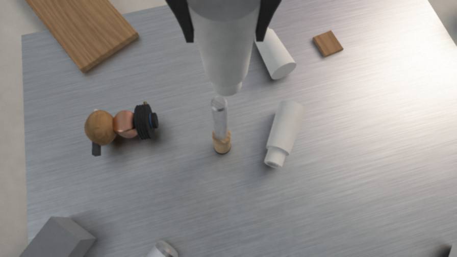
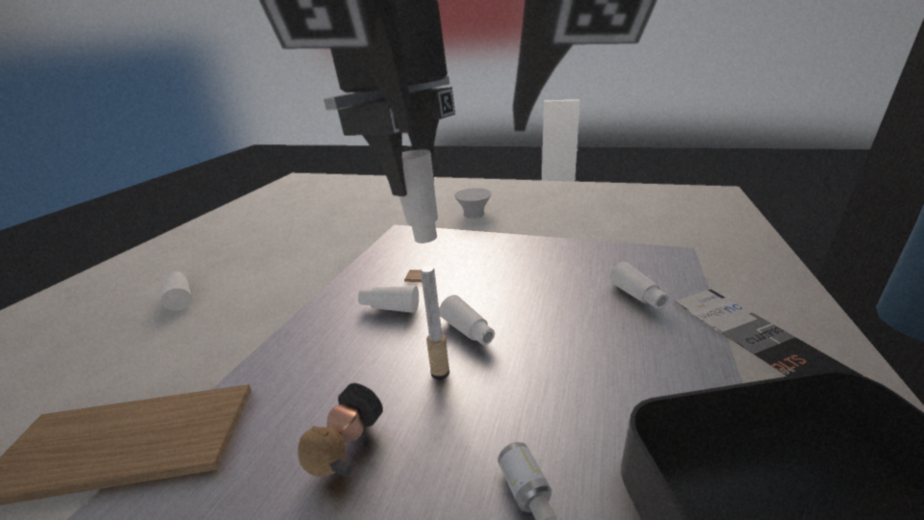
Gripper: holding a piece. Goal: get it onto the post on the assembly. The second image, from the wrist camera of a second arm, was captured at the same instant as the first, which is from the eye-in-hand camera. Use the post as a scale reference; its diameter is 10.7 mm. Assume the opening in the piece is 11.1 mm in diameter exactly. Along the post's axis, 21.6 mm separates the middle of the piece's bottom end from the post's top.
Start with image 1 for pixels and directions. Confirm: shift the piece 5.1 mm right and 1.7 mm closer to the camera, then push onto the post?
No. That move goes the wrong way. Tilt the piece's upper end 5° closer to the camera, pivoting on its leading end. Shift the piece 5.1 mm left and 1.7 mm closer to the camera. Then guide it straight on.
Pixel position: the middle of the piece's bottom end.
(226, 83)
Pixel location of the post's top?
(218, 102)
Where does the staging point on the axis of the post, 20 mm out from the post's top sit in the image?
(217, 88)
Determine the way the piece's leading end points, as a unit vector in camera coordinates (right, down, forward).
[0.01, 0.41, 0.91]
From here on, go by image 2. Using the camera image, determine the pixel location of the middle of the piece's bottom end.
(426, 238)
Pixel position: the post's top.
(427, 268)
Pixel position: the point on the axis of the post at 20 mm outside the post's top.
(424, 244)
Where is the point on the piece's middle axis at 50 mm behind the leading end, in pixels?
(412, 169)
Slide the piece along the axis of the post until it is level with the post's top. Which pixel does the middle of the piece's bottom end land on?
(429, 265)
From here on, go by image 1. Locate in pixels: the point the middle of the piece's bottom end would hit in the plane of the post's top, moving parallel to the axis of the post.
(226, 100)
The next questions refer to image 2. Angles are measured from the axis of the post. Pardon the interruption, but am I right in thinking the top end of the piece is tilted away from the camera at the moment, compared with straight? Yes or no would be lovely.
Yes
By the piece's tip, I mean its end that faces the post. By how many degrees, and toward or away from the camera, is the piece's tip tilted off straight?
3 degrees, toward the camera.
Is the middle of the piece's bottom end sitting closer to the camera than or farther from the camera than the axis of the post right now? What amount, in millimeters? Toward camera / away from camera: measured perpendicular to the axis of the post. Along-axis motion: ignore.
farther, 5.0 mm
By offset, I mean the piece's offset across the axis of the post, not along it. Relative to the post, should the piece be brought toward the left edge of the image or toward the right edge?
It should be brought toward the left edge.
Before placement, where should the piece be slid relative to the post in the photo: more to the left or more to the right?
It should be slid more to the left.
